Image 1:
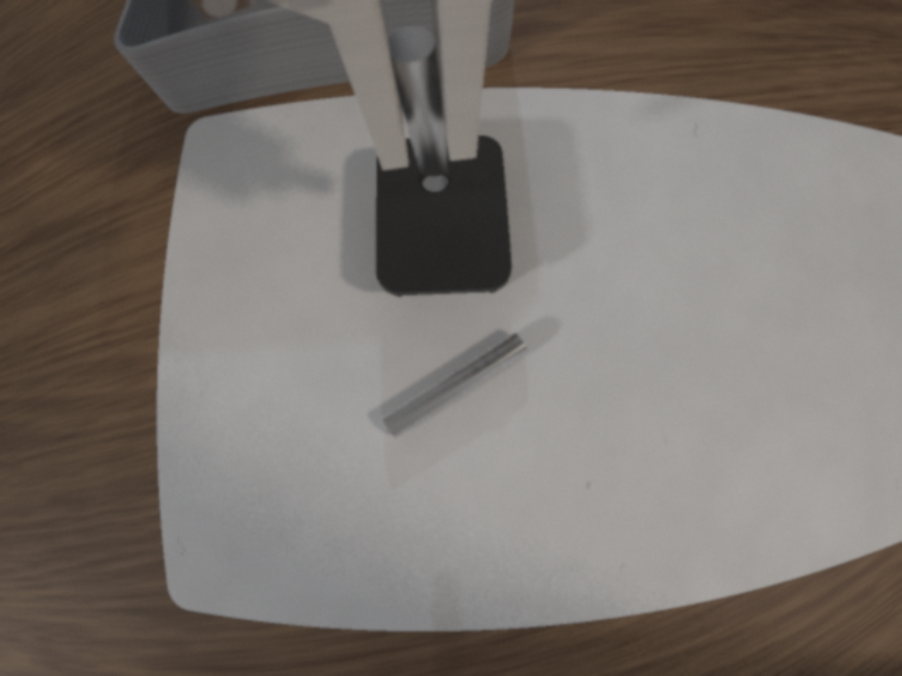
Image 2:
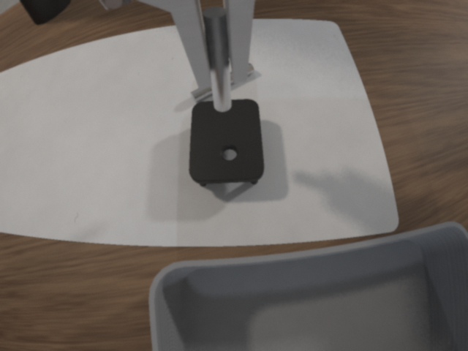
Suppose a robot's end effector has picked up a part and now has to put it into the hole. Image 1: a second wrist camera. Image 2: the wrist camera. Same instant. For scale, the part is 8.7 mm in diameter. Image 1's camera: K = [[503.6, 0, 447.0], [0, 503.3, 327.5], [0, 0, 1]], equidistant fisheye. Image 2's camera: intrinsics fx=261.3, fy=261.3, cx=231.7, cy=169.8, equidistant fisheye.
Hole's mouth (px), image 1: x=434, y=178
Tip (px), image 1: x=433, y=162
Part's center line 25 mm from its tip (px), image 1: x=424, y=117
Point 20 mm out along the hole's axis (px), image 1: x=431, y=149
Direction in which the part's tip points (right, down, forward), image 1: [0.05, 0.10, 0.99]
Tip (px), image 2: x=222, y=105
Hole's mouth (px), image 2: x=229, y=152
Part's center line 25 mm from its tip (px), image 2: x=219, y=67
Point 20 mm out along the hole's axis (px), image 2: x=226, y=135
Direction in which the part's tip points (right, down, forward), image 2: [0.03, 0.44, 0.90]
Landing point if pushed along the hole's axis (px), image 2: x=227, y=136
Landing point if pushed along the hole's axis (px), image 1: x=438, y=208
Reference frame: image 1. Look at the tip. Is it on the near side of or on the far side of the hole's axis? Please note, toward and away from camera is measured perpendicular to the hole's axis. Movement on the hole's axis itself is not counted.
Near side
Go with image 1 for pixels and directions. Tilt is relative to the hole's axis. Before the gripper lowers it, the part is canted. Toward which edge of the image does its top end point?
Left
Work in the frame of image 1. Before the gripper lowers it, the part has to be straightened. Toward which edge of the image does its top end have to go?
Right
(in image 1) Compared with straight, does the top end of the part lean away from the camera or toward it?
toward
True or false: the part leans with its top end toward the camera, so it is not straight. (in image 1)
True
